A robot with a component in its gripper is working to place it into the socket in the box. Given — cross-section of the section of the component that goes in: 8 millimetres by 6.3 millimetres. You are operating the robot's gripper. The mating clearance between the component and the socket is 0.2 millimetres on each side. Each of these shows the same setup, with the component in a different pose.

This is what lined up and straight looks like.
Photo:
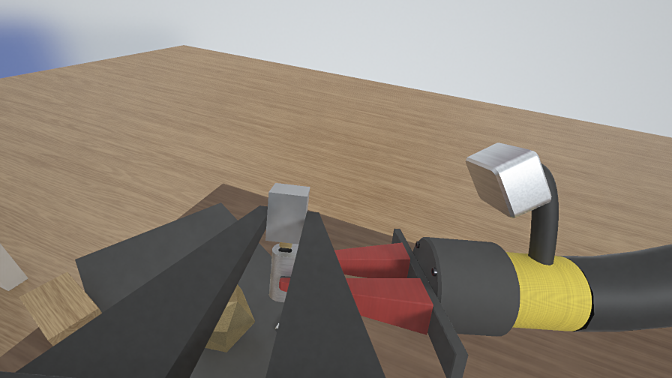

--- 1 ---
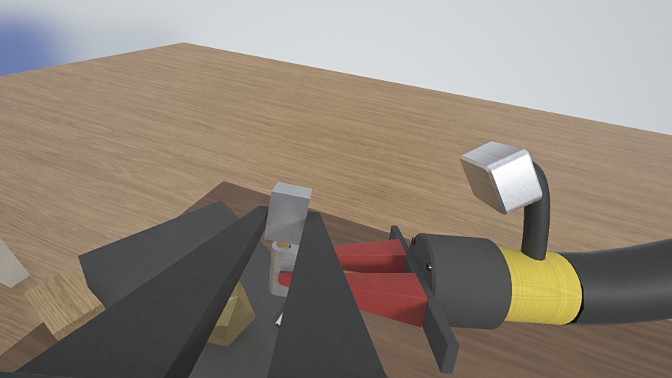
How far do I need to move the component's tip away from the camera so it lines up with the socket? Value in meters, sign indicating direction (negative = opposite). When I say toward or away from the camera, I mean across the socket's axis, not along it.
0.0053
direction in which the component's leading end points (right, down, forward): [-0.21, 0.94, 0.27]

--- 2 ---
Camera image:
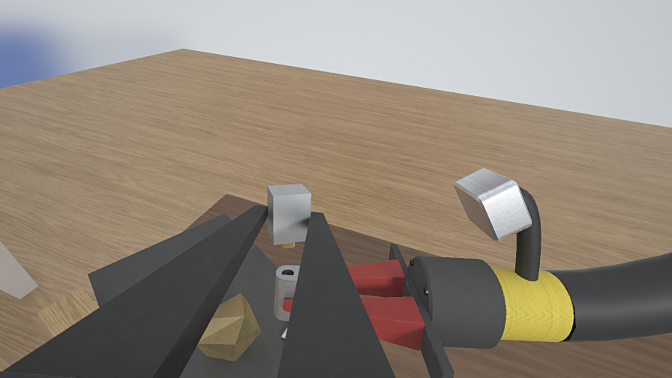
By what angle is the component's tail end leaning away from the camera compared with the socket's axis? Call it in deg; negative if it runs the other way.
0
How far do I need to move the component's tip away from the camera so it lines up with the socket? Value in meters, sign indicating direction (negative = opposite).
0.0082
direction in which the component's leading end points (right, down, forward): [-0.05, 0.95, 0.29]

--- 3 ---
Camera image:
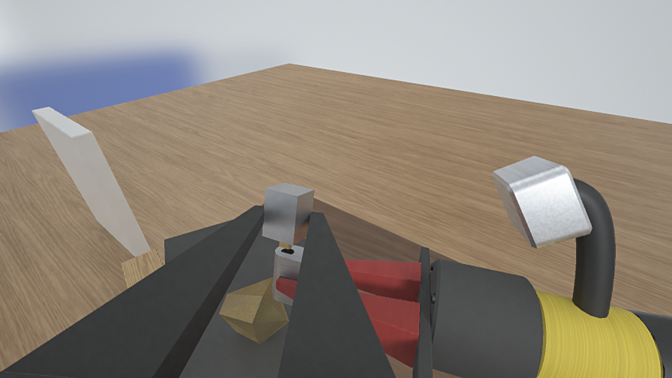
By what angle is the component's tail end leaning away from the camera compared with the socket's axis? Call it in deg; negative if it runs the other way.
2
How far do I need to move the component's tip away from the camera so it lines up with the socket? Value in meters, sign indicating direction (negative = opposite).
0.0035
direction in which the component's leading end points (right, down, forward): [-0.12, 0.96, 0.24]

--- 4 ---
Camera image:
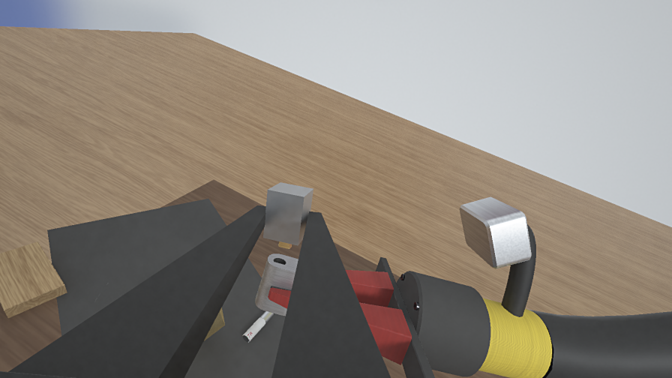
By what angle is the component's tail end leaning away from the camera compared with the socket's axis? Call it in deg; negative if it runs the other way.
-2
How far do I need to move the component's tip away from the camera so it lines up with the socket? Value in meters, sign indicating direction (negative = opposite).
0.0052
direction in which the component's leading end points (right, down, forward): [-0.15, 0.96, 0.25]

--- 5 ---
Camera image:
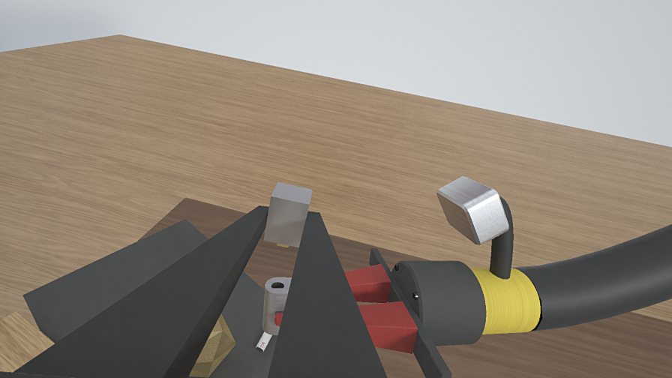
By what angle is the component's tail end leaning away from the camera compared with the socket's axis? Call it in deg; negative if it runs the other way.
-9
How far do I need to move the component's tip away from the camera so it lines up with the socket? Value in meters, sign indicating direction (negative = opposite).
-0.0011
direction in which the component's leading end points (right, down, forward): [-0.23, 0.89, 0.40]

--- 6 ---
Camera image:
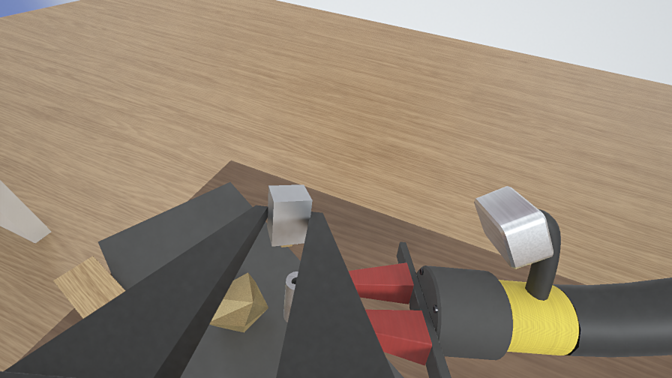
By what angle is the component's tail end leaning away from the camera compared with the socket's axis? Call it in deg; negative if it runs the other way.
0
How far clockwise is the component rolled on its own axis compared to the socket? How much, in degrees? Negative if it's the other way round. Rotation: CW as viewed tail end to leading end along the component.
-20
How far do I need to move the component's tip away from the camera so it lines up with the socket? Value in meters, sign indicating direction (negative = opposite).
-0.0021
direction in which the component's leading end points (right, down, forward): [-0.13, 0.89, 0.43]

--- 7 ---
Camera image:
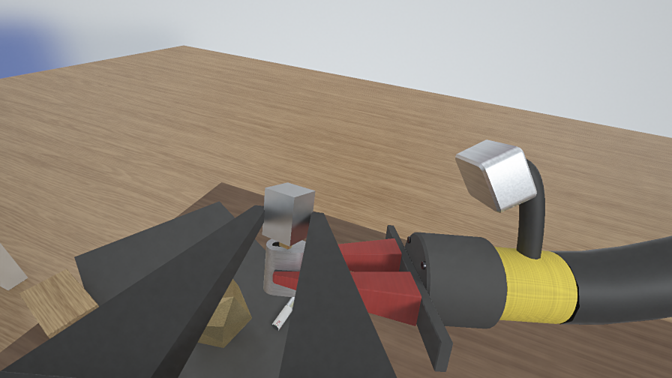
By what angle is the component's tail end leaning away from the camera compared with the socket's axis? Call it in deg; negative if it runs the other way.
0
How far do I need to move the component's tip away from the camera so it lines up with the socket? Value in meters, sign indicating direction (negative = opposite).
0.0057
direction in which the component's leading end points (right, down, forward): [-0.13, 0.95, 0.27]
